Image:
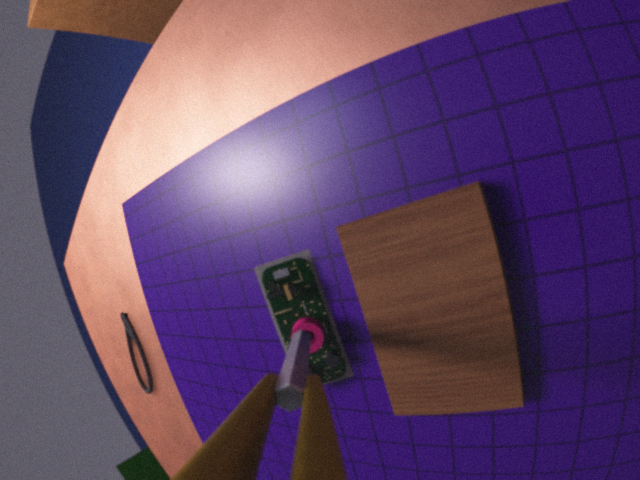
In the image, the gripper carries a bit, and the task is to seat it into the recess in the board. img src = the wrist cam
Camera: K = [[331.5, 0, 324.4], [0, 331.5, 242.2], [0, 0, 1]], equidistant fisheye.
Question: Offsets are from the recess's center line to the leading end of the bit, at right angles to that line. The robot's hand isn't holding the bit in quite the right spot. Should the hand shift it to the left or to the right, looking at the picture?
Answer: It should shift it to the right.

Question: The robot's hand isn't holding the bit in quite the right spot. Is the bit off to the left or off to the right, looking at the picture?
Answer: It's off to the left.

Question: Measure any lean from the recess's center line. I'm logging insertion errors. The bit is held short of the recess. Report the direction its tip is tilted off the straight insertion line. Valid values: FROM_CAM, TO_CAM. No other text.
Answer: FROM_CAM

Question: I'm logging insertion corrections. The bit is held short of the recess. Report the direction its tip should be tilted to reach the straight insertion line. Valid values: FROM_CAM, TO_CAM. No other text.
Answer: TO_CAM

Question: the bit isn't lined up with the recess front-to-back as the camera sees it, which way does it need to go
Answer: back, away from the camera

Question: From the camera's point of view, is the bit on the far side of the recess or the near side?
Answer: The near side

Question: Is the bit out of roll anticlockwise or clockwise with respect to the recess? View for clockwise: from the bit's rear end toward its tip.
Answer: clockwise

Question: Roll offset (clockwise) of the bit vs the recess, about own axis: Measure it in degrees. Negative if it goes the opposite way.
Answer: +19

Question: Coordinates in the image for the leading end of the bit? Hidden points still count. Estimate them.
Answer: [301, 338]

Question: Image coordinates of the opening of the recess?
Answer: [307, 338]

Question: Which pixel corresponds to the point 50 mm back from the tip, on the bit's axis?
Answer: [295, 371]

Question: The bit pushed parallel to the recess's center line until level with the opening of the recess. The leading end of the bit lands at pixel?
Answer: [303, 330]
